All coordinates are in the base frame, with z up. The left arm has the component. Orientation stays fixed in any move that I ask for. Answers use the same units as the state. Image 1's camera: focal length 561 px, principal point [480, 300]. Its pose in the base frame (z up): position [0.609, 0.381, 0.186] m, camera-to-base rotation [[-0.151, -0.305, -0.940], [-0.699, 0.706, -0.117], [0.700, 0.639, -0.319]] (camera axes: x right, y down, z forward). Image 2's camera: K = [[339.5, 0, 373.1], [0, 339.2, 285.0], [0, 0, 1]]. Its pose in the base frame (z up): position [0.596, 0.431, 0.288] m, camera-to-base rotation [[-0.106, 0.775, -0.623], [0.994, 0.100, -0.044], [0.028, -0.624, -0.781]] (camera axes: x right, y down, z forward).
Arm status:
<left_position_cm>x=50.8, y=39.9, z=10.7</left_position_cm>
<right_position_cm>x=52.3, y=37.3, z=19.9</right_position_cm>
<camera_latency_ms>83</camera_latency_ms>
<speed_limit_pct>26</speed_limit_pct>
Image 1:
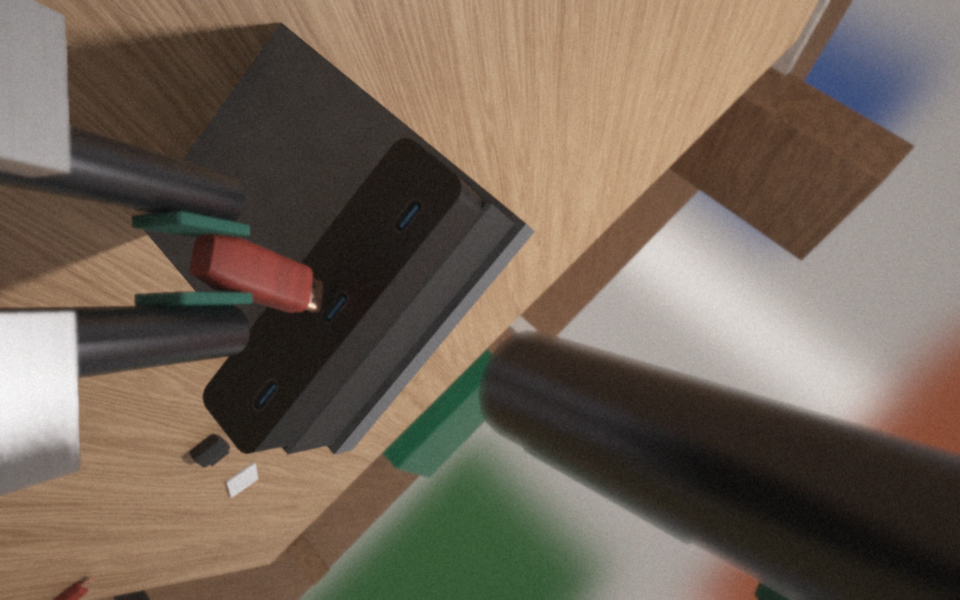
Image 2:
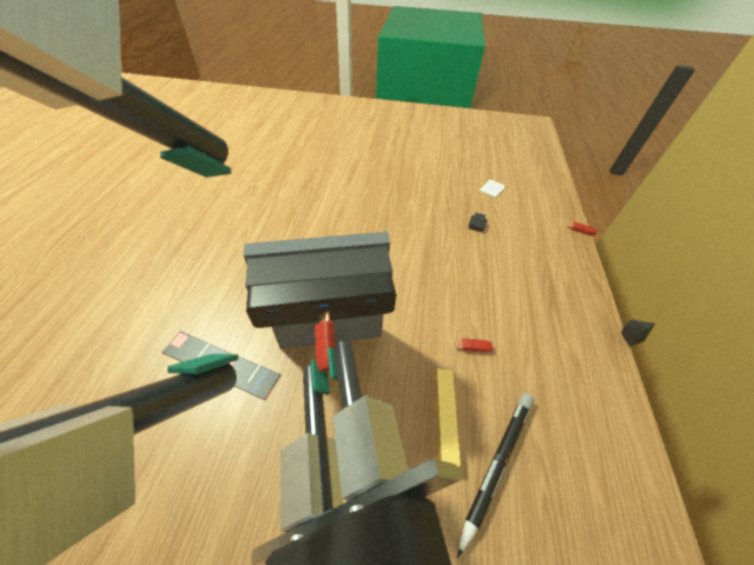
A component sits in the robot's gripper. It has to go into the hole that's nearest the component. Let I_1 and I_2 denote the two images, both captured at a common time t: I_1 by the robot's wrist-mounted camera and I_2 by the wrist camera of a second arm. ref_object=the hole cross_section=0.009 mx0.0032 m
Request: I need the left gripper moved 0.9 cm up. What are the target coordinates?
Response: x=50.8, y=39.9, z=11.6
